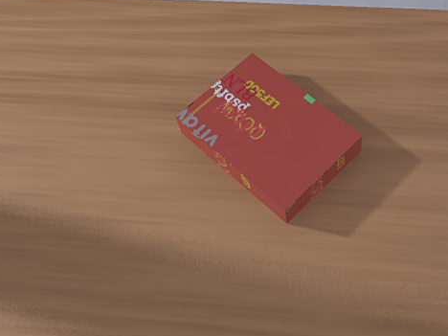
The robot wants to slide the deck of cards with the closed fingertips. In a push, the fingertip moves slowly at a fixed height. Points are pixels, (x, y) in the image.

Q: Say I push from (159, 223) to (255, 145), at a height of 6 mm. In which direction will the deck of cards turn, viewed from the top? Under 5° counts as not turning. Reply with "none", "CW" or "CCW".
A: none
